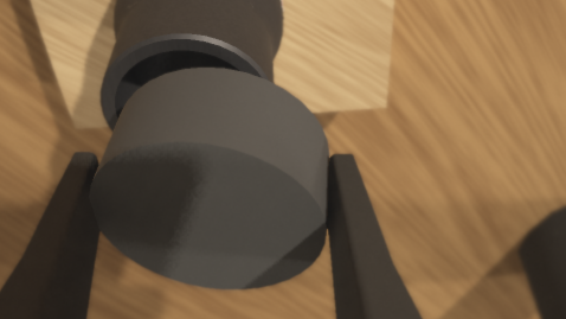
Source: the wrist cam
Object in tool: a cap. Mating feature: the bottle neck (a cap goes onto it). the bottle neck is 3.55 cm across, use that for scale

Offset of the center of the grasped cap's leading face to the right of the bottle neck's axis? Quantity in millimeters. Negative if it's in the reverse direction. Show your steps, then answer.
Leading end at (221, 152), bottle neck at (186, 110)
Gap along the axis ≈ 9.7 mm
Pushed straight on, it lands at (223, 118)
Its miss has a component of 37.3 px right
Scale that way ≈ 5.0 px/mm
Offset = 37.3 / 5.0 = 7.5 mm
=> +7.5
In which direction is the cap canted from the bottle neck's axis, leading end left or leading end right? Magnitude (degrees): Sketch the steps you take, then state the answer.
Leading end at (221, 152)
10 mm back along its center line: (212, 193)
If it were straight, that would be at (219, 192)
The difference has a component of 7.0 px left
At about 5.68 px/mm, that's 7.0 / 5.68 = 1.2 mm
Its tail end leans asin(1.2 / 10) = 7° that way, so its leading end points right
=> 7° right
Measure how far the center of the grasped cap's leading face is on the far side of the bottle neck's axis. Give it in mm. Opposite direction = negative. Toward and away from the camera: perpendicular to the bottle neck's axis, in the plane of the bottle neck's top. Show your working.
Leading end at (221, 152), bottle neck at (186, 110)
Gap along the axis ≈ 9.7 mm
Pushed straight on, it lands at (223, 118)
Its miss has a component of 4.6 px to the far side
Scale that way ≈ 3.78 px/mm
Offset = 4.6 / 3.78 = 1.2 mm
=> +1.2
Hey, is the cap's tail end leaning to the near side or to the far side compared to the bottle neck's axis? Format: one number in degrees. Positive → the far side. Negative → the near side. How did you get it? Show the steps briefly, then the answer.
If it were straight, the cap would be seen about 45° from end-on
It's seen about 47° from end-on
Its tail end leans 47 - 45 = 2° to the far side, so its leading end points to the near side
=> +2
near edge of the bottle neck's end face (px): (191, 39)
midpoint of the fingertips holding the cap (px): (213, 175)
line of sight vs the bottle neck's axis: 41°
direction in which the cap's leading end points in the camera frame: [0.11, -0.65, 0.75]
